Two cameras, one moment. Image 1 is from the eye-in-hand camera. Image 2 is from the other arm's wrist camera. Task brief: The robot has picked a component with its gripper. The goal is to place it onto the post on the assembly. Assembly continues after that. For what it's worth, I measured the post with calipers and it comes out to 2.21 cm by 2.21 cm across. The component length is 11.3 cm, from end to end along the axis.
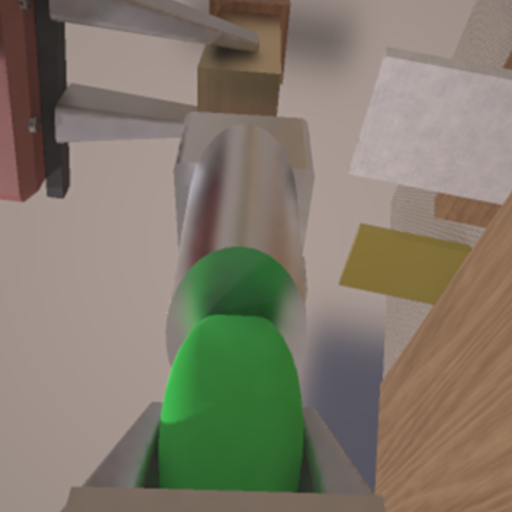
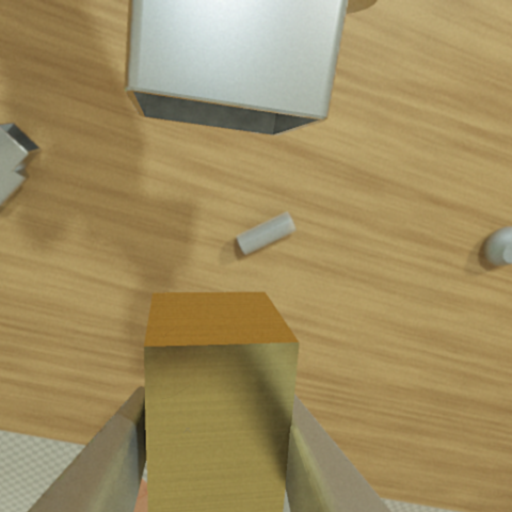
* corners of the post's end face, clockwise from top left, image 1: (197, 67), (281, 74), (273, 149), (197, 143)
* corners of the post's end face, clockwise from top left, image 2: (152, 292), (265, 291), (299, 342), (143, 346)
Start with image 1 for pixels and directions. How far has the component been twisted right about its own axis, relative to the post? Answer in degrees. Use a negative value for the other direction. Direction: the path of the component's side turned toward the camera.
-0.6
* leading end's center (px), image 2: (218, 118)
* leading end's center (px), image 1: (244, 166)
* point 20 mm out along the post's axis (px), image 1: (232, 143)
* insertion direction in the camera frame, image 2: [-0.03, 0.96, 0.27]
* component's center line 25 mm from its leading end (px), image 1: (241, 239)
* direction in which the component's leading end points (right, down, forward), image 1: [0.00, -0.67, 0.74]
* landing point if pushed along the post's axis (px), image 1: (250, 111)
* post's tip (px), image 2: (215, 314)
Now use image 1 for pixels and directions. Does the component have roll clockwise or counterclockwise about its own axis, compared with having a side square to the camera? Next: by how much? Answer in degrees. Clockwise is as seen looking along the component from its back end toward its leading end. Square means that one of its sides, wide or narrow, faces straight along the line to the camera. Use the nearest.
0.0°
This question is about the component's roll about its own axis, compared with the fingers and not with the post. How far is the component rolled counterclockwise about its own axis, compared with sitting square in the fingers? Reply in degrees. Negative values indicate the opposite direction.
0.0
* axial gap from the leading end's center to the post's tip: 31.2 mm
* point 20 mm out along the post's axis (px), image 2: (219, 193)
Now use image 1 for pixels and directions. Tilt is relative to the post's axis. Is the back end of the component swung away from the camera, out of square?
Yes
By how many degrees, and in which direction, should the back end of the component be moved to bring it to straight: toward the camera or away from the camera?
5.0°, toward the camera
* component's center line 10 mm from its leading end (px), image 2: (226, 47)
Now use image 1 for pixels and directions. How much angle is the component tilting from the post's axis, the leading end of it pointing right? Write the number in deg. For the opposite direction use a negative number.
-1.8
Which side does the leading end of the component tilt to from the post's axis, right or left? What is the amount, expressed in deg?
1.8° left
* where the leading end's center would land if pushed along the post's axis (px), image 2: (213, 306)
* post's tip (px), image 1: (237, 110)
